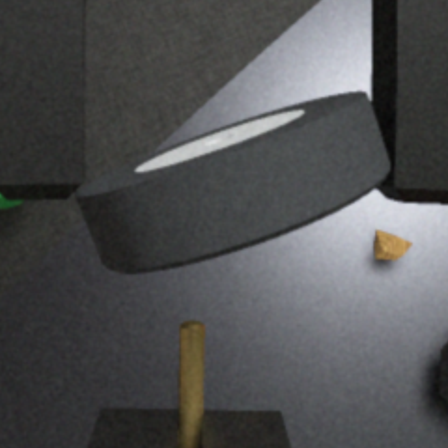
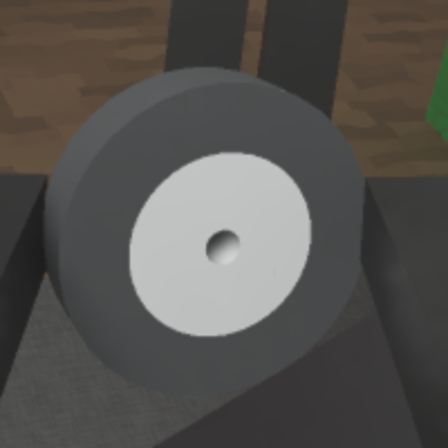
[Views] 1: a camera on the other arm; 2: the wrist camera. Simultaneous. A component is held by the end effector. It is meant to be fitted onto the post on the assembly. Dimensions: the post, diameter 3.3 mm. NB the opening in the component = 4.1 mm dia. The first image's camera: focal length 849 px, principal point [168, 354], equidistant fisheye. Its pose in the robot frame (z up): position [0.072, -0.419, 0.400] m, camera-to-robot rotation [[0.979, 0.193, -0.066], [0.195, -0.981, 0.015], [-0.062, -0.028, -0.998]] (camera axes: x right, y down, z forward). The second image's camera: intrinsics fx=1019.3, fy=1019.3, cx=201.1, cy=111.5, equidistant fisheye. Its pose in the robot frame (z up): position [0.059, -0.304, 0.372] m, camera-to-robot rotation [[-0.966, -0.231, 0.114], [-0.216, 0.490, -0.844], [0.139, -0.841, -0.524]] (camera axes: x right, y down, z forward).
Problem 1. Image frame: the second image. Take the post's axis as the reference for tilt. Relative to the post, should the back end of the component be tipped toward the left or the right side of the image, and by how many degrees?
Toward the left side, 21 degrees
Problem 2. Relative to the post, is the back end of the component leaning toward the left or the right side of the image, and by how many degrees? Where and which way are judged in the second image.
Toward the right side, 21 degrees
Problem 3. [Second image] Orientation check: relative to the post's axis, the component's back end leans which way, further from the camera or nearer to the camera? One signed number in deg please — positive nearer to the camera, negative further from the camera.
-1
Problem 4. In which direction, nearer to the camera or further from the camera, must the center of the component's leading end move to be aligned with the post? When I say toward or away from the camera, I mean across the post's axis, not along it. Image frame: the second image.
further
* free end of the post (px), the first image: [192, 322]
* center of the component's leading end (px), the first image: [246, 215]
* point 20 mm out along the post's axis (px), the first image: [194, 165]
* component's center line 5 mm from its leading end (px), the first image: [232, 176]
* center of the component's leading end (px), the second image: [192, 219]
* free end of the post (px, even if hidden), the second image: [239, 209]
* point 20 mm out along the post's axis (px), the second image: [244, 265]
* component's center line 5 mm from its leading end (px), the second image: [207, 233]
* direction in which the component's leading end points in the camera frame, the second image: [-0.35, -0.22, 0.91]
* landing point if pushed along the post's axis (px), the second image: [194, 183]
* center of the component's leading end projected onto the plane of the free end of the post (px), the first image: [243, 329]
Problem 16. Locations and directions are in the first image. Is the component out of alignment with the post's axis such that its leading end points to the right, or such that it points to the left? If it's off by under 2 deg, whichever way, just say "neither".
right
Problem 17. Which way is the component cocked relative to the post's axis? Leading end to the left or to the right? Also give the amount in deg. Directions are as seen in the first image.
right, 21 deg
